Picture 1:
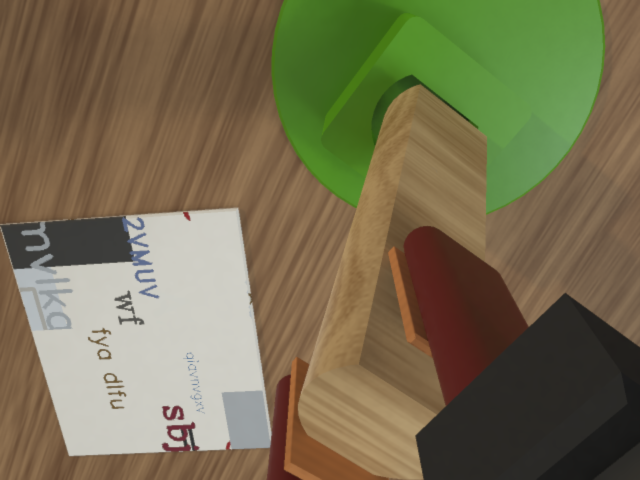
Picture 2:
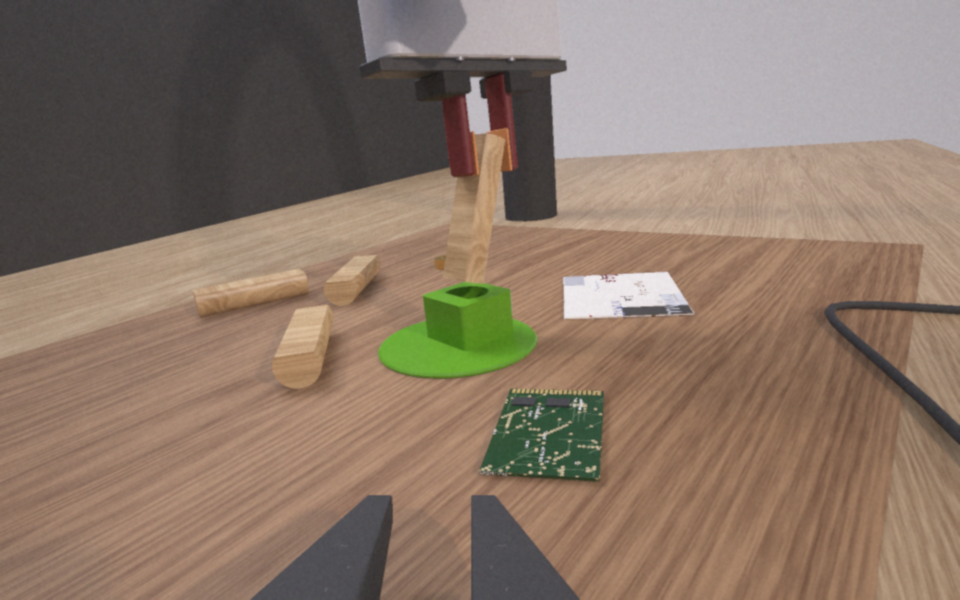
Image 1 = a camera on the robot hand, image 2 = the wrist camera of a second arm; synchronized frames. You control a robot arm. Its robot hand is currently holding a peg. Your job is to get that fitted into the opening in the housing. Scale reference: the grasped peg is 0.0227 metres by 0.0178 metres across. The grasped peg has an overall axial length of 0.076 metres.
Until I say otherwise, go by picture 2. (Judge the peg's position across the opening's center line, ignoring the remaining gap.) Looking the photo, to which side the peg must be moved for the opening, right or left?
Right
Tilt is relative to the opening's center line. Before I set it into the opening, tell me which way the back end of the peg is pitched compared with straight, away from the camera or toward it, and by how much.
Away from the camera by 13°
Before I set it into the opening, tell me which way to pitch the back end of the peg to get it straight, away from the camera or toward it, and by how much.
Toward the camera by 13°
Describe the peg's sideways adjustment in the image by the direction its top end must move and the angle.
Left, 14°
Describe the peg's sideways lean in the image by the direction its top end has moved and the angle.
Right, 14°
